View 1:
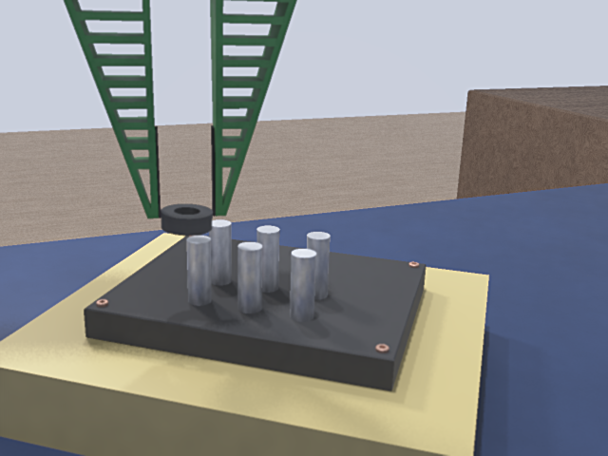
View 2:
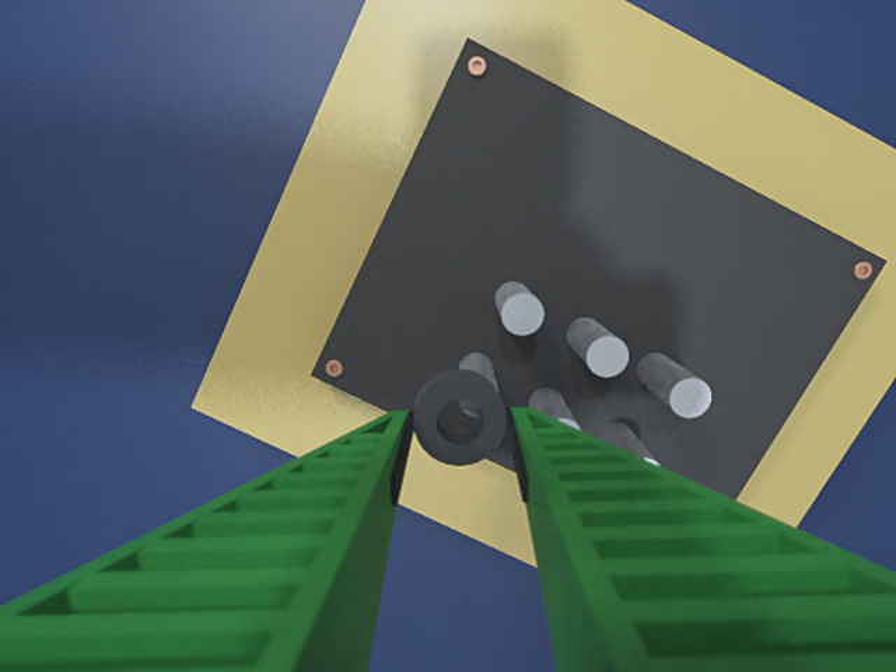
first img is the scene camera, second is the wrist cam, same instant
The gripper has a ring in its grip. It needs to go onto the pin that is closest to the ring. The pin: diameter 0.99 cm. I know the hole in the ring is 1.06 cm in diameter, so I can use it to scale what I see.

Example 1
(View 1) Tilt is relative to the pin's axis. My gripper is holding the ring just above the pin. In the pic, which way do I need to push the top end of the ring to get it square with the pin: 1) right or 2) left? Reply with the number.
2
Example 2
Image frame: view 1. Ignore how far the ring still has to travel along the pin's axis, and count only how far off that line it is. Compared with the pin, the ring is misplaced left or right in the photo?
Left
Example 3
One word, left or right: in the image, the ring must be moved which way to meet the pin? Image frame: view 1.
right
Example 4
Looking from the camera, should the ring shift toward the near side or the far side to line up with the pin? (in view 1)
Far side
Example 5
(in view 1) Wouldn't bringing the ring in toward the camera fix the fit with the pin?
No
